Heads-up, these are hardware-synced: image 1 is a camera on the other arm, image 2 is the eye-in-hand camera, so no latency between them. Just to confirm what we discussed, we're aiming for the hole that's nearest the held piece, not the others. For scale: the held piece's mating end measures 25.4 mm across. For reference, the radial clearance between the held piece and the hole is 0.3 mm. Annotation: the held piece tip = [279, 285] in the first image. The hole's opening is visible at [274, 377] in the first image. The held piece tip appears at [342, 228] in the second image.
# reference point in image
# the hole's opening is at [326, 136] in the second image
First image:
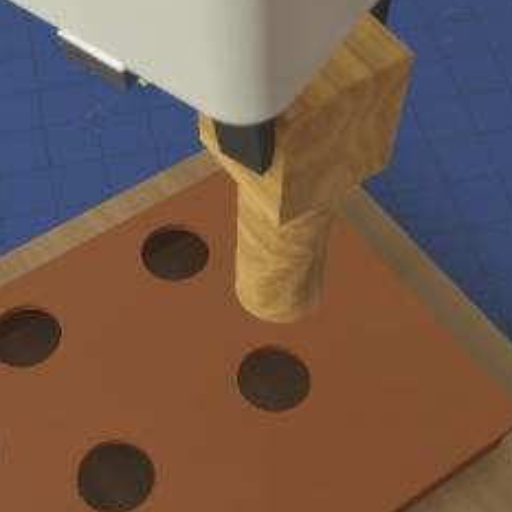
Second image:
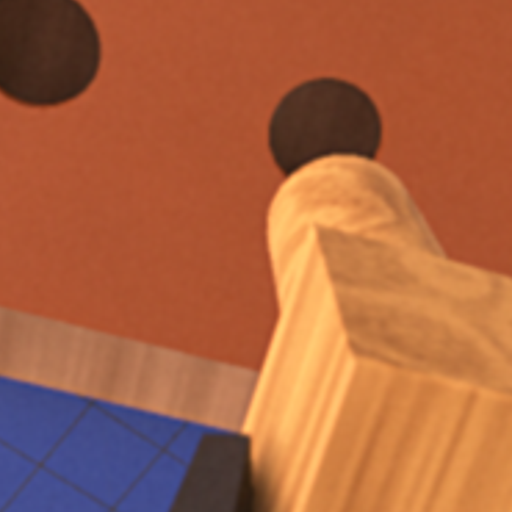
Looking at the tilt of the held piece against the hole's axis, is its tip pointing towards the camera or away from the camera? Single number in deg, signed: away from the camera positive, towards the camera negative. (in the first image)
-0.6
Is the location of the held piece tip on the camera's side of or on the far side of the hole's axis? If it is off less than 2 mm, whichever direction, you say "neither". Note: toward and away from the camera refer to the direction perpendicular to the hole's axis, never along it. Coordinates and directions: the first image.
Camera's side
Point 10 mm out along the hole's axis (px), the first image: [275, 364]
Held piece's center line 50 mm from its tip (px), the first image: [290, 176]
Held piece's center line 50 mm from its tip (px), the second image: [386, 349]
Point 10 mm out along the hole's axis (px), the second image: [330, 146]
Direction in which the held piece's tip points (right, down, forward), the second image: [-0.14, -0.38, 0.92]
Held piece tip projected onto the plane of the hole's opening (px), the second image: [314, 140]
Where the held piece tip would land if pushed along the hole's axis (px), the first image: [272, 384]
